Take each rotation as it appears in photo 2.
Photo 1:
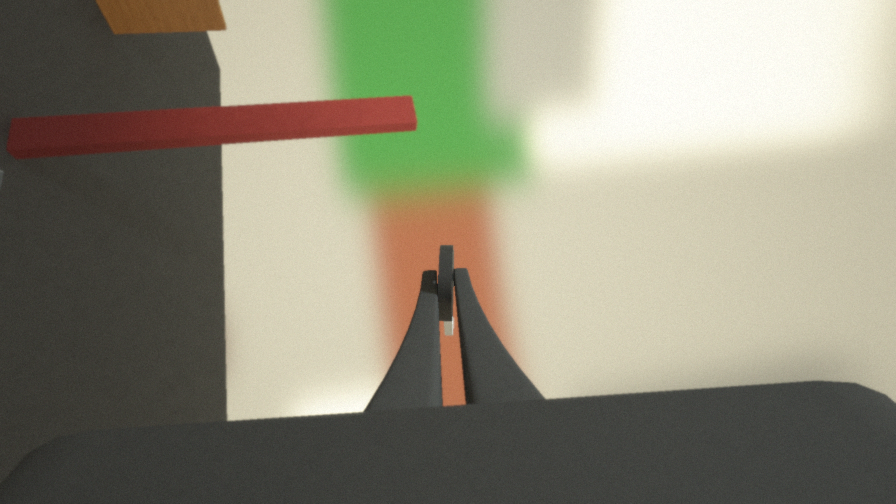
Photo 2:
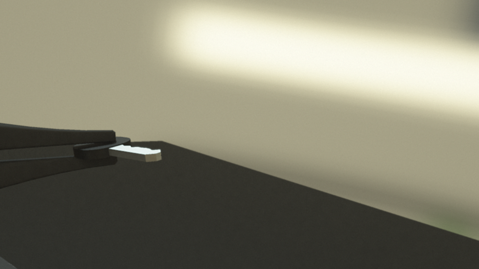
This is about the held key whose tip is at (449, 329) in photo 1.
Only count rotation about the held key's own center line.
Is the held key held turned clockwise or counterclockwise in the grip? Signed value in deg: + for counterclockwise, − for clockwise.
6

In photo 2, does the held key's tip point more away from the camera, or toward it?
Toward

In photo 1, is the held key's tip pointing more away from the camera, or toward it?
Away

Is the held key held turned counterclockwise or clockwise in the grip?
Counterclockwise
